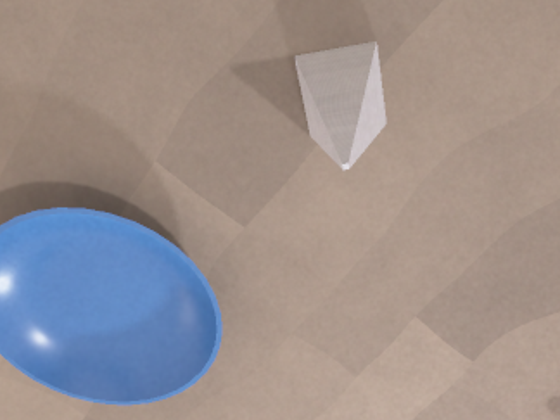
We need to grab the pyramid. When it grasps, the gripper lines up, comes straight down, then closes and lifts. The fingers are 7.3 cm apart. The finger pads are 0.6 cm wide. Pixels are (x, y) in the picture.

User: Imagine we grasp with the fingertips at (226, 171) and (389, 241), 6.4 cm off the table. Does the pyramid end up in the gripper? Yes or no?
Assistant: No
